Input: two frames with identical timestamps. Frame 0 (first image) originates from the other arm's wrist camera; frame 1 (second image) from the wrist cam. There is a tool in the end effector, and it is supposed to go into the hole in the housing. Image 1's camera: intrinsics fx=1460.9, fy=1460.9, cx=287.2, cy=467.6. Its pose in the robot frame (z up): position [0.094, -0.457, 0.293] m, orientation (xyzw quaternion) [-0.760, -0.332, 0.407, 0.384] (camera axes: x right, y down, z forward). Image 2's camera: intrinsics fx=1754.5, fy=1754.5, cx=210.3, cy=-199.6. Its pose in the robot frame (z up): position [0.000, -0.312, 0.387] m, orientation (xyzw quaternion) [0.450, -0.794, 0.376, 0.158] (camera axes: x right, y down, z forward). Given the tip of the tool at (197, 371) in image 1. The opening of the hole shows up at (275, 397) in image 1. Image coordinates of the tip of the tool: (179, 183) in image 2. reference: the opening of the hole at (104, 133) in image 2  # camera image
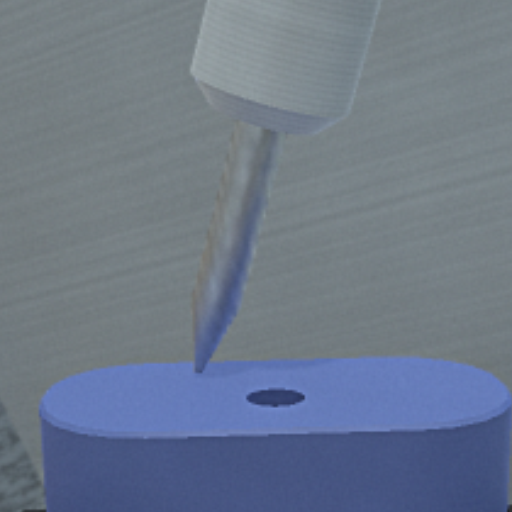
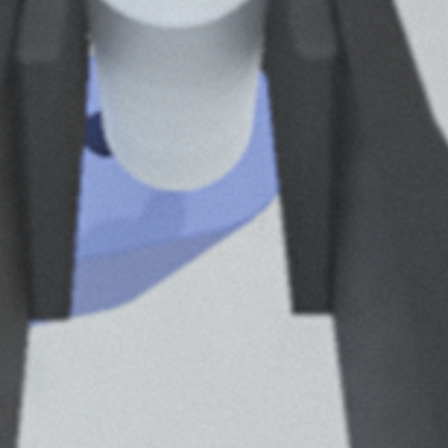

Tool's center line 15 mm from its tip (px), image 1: (243, 195)
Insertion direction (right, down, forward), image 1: [0.01, 0.94, 0.34]
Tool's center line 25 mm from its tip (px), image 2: (178, 110)
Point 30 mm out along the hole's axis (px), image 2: (191, 41)
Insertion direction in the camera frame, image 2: [-0.28, 0.41, 0.87]
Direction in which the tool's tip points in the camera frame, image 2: [-0.01, 0.43, 0.90]
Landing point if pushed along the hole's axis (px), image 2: (177, 184)
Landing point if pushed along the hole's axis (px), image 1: (198, 377)

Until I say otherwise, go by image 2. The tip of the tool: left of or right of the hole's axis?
Right

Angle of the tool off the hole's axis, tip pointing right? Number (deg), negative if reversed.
15.8

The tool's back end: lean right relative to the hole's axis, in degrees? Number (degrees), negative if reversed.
-15.8

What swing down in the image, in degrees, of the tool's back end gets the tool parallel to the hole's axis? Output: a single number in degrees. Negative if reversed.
0.3

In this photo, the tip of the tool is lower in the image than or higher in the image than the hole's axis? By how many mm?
4.4 mm lower

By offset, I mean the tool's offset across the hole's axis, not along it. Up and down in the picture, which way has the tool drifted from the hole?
Down

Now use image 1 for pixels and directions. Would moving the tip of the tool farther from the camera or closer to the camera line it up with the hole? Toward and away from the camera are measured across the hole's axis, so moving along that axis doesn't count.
Closer

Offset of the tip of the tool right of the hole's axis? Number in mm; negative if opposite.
-6.1
